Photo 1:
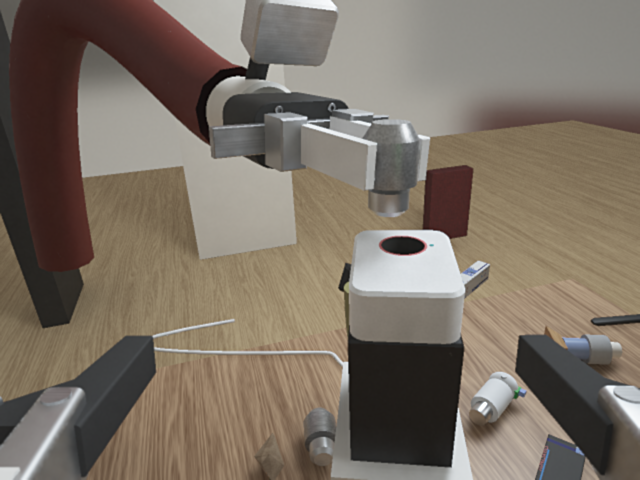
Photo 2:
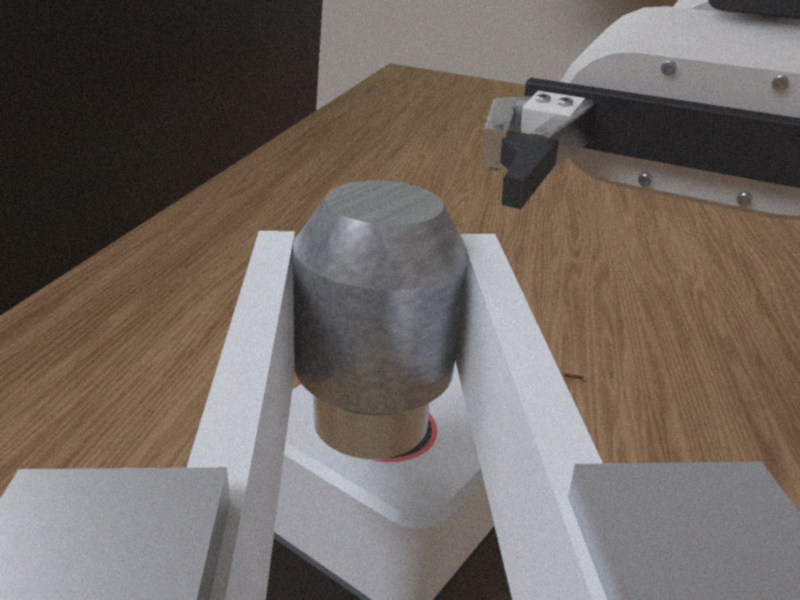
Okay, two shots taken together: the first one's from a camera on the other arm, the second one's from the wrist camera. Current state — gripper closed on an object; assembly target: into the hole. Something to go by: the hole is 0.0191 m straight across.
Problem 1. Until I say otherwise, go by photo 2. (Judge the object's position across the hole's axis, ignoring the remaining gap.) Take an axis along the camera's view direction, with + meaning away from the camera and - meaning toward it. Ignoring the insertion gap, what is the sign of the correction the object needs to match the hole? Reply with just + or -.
+

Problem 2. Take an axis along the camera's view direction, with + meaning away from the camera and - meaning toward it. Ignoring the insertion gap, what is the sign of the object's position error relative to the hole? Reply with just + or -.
-

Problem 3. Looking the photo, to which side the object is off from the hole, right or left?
Left

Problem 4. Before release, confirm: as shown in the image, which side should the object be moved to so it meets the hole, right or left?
Right

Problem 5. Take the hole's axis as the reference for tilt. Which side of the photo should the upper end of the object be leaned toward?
The right.

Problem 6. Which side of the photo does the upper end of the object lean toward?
The left.

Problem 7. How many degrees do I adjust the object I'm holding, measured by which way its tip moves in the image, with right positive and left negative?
-2°

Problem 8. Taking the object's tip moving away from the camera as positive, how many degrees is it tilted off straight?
2°

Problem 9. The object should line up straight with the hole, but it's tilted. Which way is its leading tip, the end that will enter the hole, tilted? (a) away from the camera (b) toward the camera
a

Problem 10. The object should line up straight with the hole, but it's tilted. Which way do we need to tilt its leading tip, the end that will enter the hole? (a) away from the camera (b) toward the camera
b
